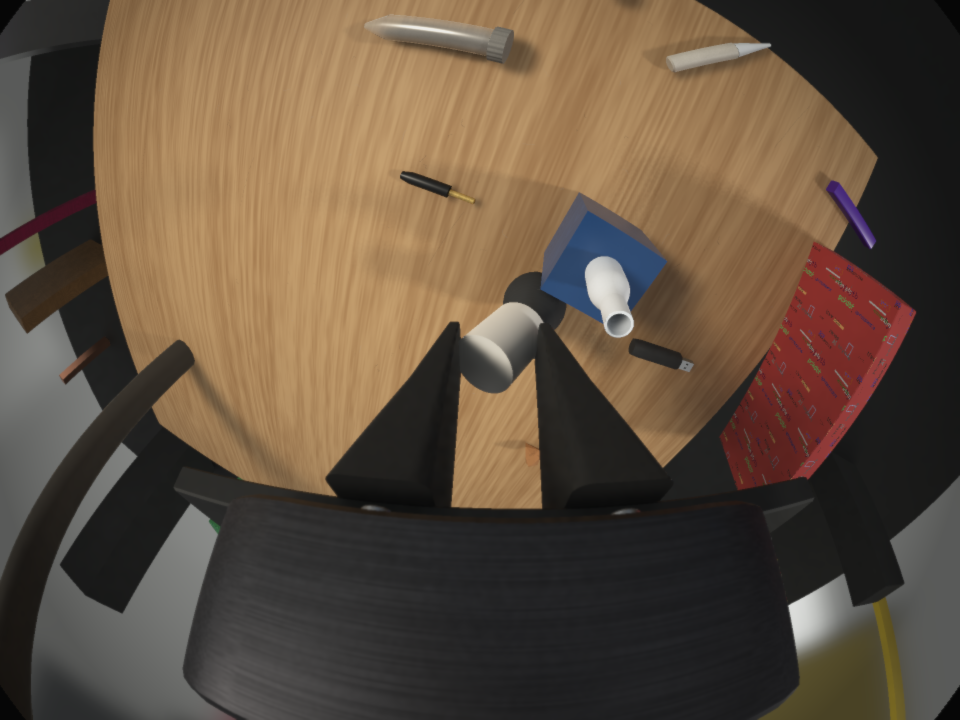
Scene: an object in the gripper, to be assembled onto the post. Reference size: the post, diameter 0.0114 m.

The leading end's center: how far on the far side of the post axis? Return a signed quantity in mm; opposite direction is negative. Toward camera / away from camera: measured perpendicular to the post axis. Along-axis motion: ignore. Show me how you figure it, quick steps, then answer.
Leading end at (519, 329), post at (619, 324)
Gap along the axis ≈ 28.8 mm
Pushed straight on, it lands at (527, 289)
Its miss has a component of 42.5 px closer to the camera
Scale that way ≈ 2.49 px/mm
Offset = 42.5 / 2.49 = 17.1 mm
Answer: -17.1
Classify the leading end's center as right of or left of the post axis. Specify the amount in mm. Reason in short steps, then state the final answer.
Leading end at (519, 329), post at (619, 324)
Gap along the axis ≈ 28.8 mm
Pushed straight on, it lands at (527, 289)
Its miss has a component of 88.7 px left
Scale that way ≈ 2.74 px/mm
Offset = 88.7 / 2.74 = 32.4 mm
Answer: left, 32.4 mm
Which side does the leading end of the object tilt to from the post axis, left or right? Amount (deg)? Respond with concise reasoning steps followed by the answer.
Leading end at (519, 329)
20 mm back along its center line: (482, 365)
If it were straight, that would be at (511, 370)
The difference has a component of 28.9 px left
At about 4.0 px/mm, that's 28.9 / 4.0 = 7.2 mm
Its tail end leans asin(7.2 / 20) = 21° that way, so its leading end points right
Answer: right, 21°
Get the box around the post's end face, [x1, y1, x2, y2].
[604, 311, 633, 337]
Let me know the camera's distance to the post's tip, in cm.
13.7 cm
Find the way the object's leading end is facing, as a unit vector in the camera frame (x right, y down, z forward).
[0.53, -0.51, 0.68]
